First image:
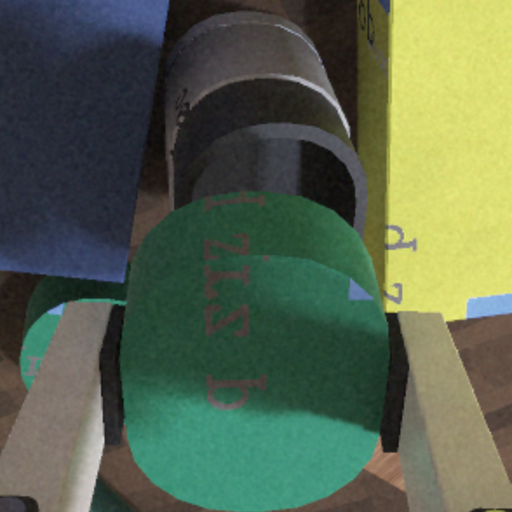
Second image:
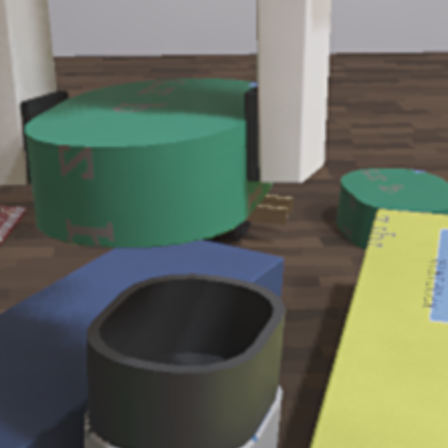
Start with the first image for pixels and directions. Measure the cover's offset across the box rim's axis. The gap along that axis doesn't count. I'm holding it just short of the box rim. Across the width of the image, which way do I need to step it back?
To the right.

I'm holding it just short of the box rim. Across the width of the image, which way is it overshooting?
To the left.

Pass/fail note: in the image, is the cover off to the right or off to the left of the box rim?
Off to the left

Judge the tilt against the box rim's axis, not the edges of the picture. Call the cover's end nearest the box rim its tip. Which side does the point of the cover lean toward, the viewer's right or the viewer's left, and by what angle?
The viewer's right, 4°

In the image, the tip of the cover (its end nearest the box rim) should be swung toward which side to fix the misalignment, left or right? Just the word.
left
